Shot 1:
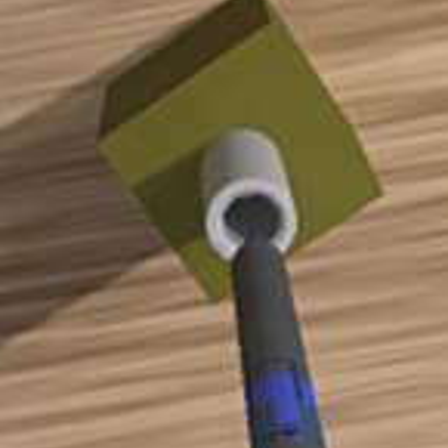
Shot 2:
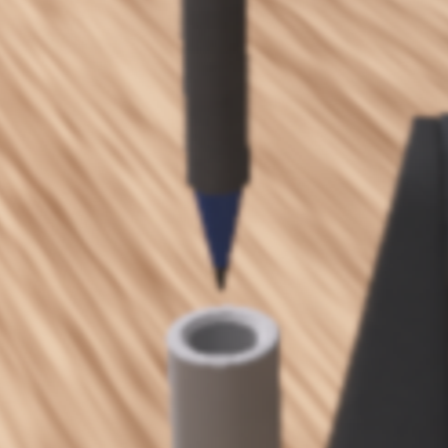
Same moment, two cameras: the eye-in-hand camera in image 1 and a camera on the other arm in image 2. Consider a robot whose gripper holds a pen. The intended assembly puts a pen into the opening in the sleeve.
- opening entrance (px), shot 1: [250, 223]
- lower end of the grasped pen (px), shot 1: [252, 234]
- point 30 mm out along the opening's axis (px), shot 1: [258, 270]
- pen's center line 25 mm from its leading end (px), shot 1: [259, 275]
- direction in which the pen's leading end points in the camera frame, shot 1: [0.00, -0.39, 0.92]
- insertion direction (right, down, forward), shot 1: [0.00, -0.39, 0.92]
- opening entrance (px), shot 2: [223, 333]
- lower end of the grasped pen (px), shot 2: [221, 290]
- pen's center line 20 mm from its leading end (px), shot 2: [218, 179]
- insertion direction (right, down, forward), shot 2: [0.00, 0.93, 0.36]
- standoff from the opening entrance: 8.1 mm
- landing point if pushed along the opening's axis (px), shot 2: [222, 334]
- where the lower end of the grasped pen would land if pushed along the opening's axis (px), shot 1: [250, 223]
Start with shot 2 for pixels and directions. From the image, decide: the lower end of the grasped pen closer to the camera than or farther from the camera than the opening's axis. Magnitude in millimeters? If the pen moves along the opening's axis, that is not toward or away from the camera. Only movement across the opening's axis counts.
0.1 mm closer
